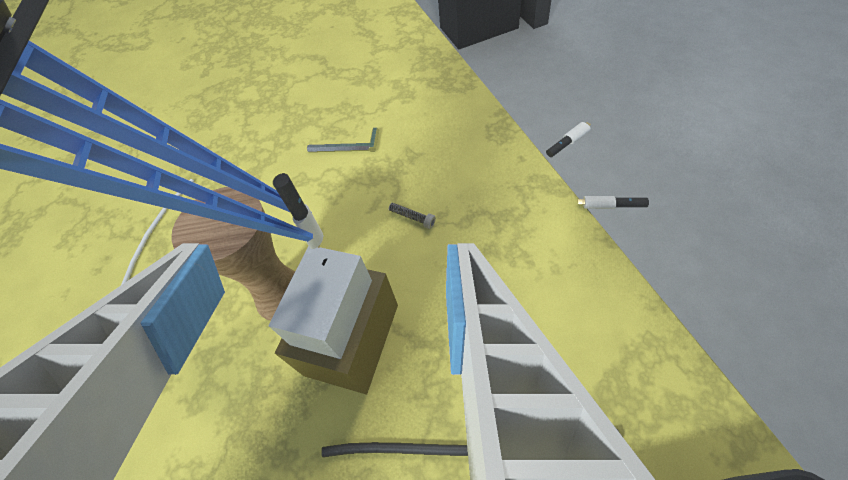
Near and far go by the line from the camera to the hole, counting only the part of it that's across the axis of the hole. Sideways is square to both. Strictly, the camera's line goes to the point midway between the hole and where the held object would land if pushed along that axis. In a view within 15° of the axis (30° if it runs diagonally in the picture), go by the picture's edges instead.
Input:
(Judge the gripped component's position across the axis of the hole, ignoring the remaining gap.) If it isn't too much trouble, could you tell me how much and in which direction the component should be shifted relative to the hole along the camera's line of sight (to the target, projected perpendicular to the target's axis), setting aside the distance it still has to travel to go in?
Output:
3 mm away from the camera

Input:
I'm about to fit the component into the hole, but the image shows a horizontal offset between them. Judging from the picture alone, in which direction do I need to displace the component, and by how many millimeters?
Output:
Left, 2 mm.
